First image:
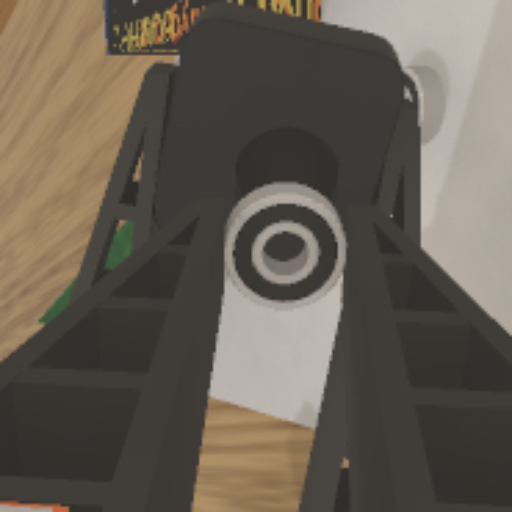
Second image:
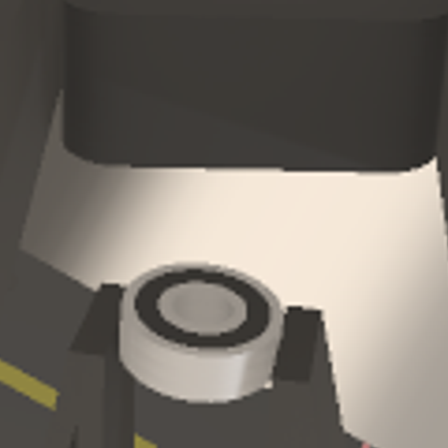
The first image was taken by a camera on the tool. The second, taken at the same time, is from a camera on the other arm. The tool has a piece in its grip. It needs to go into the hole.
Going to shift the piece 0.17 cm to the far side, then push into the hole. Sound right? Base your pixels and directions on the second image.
No. Swing the piece's rear end 3.2 deg right and 4.0 deg to the near side, pivoting on its leading end. Then make that move, and guide it straight in.
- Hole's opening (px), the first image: [286, 179]
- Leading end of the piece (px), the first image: [283, 240]
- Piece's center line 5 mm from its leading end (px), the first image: [284, 250]
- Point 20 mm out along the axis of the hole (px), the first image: [284, 220]
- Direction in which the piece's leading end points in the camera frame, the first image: [0.03, -0.43, 0.90]
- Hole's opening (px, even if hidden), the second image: [213, 109]
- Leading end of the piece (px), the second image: [202, 307]
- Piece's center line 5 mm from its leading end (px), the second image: [198, 342]
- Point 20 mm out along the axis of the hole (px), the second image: [206, 270]
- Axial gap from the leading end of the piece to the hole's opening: 2.39 cm
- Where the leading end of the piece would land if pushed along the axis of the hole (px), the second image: [210, 115]
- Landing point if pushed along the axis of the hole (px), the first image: [286, 189]

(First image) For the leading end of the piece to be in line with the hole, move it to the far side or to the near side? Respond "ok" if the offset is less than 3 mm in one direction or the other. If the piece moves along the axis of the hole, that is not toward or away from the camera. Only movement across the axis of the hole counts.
ok
